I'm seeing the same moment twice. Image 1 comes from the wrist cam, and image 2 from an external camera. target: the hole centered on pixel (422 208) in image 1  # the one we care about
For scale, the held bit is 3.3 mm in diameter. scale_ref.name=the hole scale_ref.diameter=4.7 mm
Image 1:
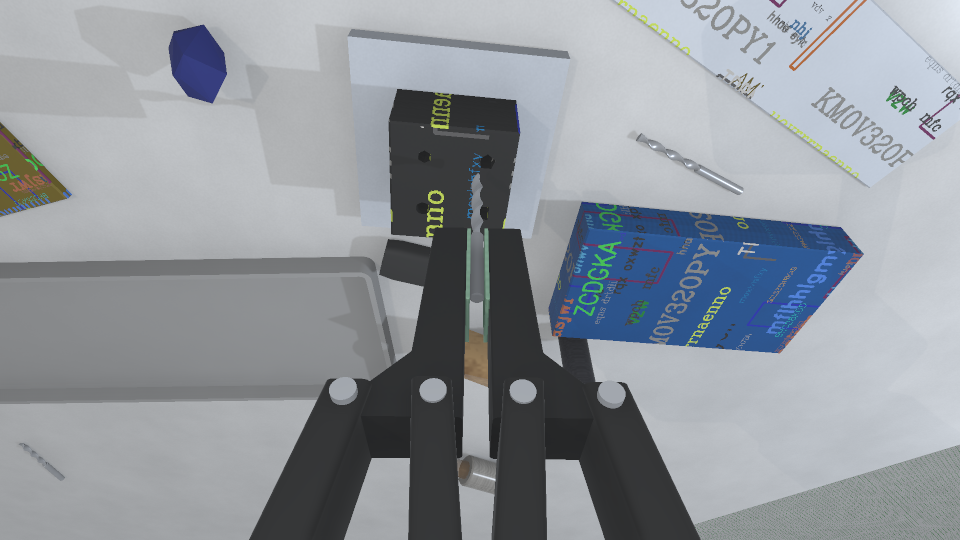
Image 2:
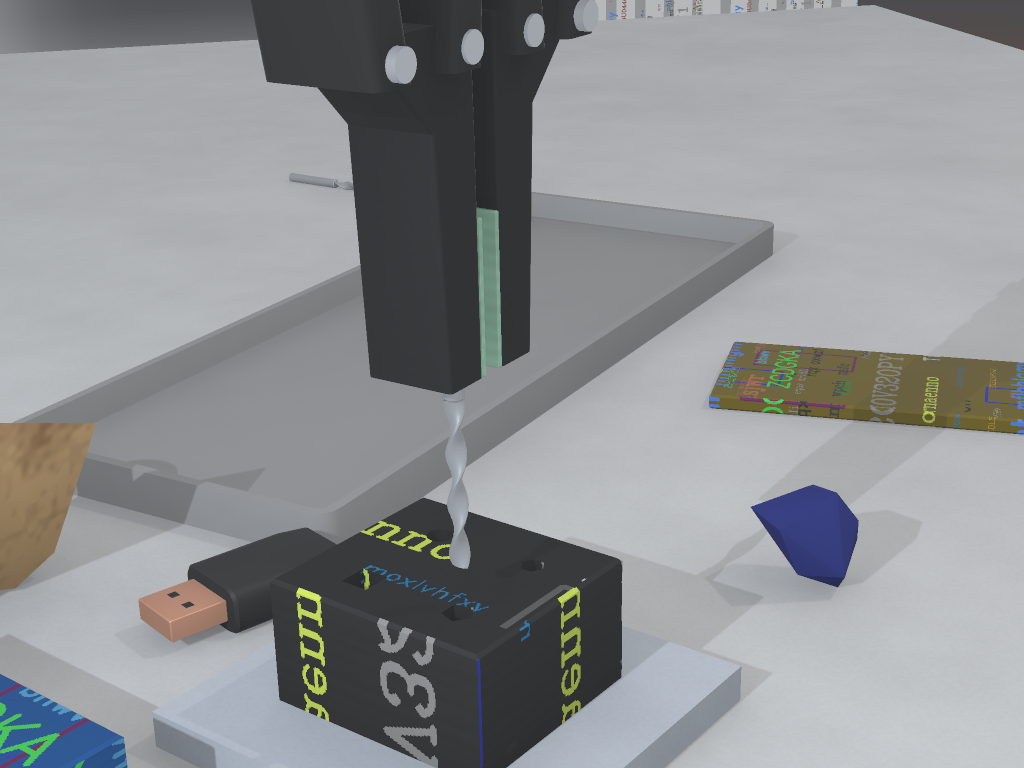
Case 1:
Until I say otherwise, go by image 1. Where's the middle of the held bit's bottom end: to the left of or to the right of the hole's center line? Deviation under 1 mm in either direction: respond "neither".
Right

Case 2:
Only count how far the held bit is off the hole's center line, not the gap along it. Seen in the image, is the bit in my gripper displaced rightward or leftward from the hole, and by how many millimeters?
Rightward, 16.3 mm

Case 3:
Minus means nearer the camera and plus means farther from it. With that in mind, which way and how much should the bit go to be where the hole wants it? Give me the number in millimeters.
+17.7 mm
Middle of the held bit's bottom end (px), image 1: (477, 177)
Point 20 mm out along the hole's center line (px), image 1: (417, 247)
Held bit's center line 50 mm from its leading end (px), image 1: (477, 298)
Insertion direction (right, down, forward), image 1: [0.00, -0.68, 0.73]
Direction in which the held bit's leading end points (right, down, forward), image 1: [0.00, -0.68, 0.73]
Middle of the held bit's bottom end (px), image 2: (460, 565)
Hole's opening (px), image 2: (440, 535)
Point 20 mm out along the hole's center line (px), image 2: (435, 426)
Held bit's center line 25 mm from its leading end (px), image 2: (454, 415)
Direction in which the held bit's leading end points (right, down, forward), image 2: [0.02, 0.93, 0.36]
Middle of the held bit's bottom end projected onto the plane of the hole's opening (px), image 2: (461, 602)
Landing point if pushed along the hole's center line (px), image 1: (477, 166)
